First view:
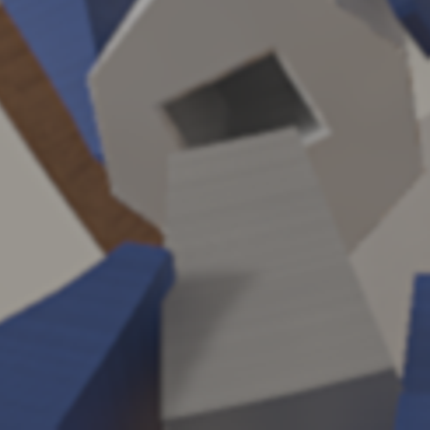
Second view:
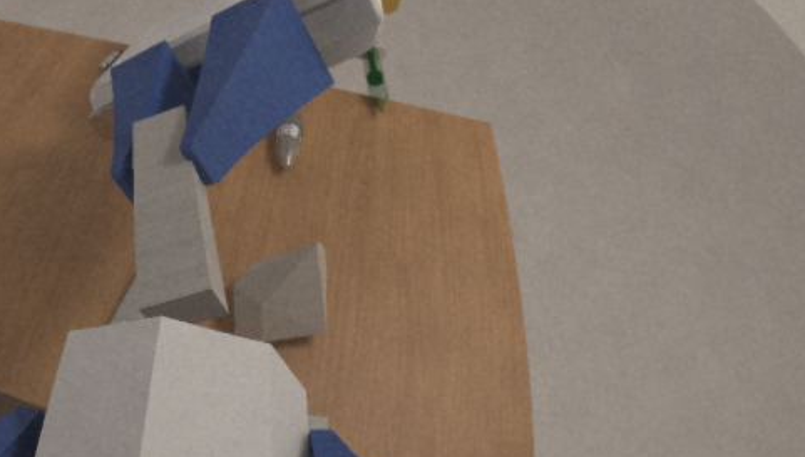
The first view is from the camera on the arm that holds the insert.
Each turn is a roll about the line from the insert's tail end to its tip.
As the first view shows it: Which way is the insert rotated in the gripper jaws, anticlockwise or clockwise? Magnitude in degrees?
anticlockwise, 15.0°

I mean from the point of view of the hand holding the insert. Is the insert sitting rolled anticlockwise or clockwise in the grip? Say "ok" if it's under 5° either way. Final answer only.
anticlockwise

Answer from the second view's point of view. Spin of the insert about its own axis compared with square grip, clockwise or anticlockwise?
clockwise
